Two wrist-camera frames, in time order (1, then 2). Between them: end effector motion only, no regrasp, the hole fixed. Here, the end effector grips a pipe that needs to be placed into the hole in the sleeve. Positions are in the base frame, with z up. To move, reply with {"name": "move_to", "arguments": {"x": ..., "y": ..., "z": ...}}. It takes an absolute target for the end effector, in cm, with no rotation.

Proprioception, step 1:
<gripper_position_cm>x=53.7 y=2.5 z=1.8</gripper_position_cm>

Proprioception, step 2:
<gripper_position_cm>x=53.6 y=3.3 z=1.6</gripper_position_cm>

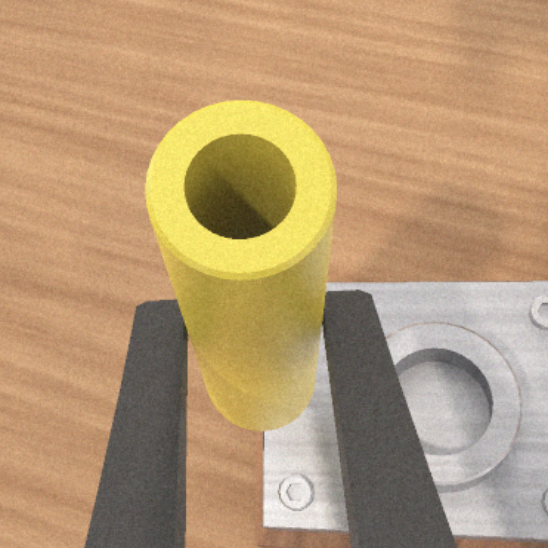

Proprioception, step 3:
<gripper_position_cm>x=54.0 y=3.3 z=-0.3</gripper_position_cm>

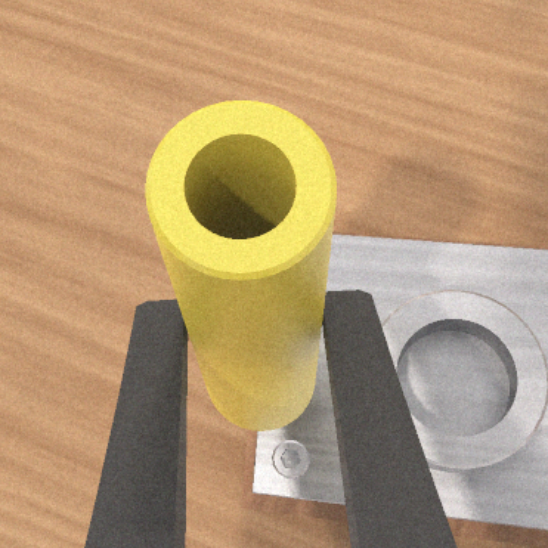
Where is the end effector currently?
x=54.0 y=3.3 z=-0.3
